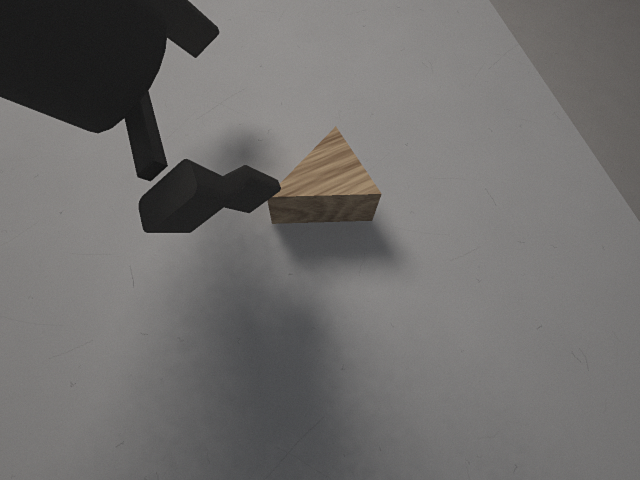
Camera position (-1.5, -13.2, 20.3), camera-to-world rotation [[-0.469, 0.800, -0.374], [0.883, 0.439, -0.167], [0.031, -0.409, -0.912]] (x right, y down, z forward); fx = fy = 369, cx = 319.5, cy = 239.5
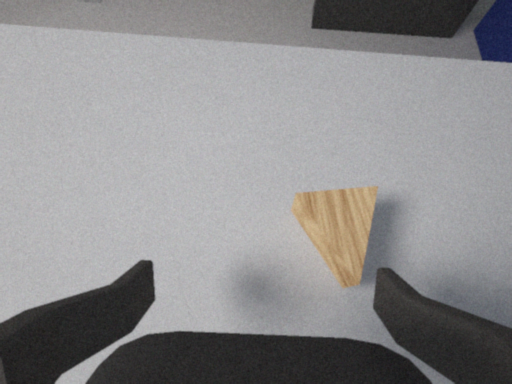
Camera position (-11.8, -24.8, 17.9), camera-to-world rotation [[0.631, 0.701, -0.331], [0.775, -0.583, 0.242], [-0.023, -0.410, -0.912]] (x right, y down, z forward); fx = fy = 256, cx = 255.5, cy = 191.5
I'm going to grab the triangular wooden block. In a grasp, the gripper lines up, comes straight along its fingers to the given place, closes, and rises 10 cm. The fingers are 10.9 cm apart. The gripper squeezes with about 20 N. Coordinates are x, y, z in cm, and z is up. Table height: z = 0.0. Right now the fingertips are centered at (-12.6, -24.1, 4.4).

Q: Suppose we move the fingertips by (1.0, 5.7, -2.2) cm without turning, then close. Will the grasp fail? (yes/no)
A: no

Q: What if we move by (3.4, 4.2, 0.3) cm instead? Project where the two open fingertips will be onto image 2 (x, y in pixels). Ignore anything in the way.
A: (261, 281) and (492, 289)

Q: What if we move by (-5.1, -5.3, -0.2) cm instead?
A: (18, 268) and (225, 276)

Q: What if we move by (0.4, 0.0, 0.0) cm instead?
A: (158, 287) and (380, 295)
